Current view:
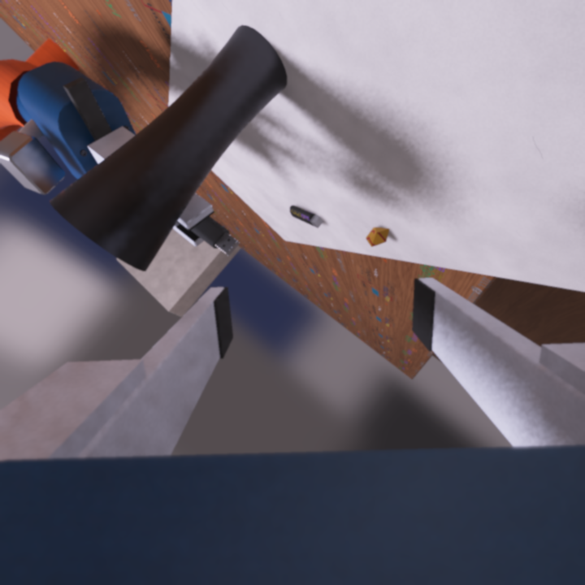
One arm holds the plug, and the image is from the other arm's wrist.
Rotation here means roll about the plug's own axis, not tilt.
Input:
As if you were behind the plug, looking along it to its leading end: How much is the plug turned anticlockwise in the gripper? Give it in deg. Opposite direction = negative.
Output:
-18
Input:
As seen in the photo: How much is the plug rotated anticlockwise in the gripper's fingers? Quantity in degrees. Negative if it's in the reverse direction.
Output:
18
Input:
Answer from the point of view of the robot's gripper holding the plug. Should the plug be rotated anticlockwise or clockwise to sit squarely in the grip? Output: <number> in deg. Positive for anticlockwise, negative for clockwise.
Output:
18
